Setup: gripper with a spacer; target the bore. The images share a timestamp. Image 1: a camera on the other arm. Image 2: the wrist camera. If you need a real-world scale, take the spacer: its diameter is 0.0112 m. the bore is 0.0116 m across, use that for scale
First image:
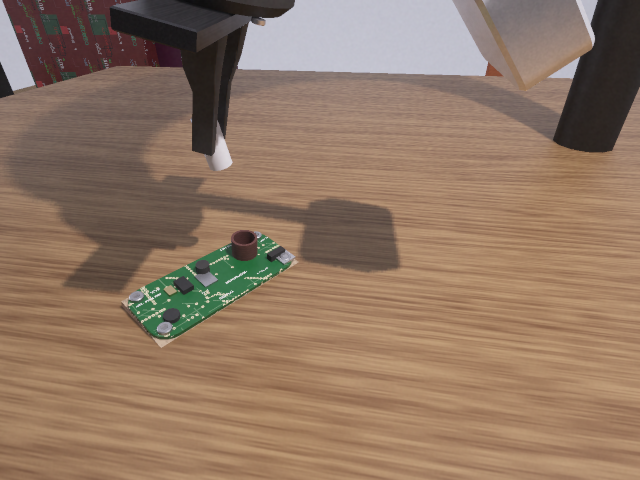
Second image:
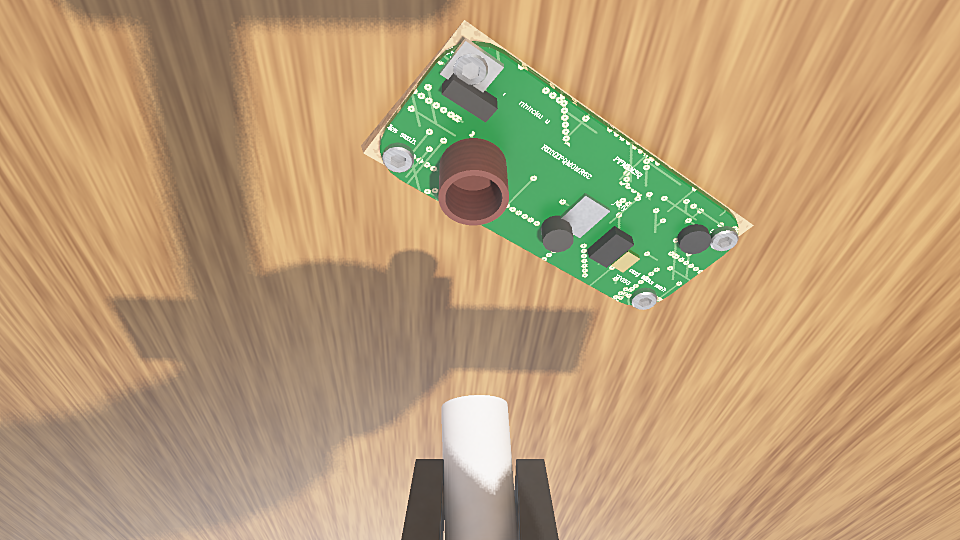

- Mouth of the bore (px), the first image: [244, 237]
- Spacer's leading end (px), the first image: [221, 165]
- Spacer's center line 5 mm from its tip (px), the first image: [217, 155]
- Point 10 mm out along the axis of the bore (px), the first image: [243, 223]
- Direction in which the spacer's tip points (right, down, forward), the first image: [0.17, 0.76, 0.62]
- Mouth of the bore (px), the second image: [473, 198]
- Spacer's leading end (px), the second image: [474, 406]
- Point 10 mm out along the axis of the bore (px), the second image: [474, 231]
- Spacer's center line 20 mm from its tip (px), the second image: [481, 531]
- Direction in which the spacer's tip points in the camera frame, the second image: [-0.05, -0.86, 0.50]
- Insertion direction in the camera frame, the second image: [-0.02, -0.70, 0.71]
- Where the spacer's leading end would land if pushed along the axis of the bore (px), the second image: [471, 236]
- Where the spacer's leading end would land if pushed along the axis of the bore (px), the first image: [226, 234]

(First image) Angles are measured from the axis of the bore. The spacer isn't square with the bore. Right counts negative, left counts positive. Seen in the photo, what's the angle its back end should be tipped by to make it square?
-15°

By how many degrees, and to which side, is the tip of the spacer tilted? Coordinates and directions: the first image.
15° to the right

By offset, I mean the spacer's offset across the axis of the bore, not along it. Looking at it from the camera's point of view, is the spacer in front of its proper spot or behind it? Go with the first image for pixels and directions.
behind

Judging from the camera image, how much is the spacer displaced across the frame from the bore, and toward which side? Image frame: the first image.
9.7 mm toward the left

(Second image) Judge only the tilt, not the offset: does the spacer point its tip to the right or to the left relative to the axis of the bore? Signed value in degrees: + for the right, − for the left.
-2

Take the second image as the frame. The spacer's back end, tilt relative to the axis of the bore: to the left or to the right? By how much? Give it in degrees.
Right, 2°

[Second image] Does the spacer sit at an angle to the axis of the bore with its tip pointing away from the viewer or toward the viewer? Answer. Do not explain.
Toward

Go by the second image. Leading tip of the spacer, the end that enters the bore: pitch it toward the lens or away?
Away
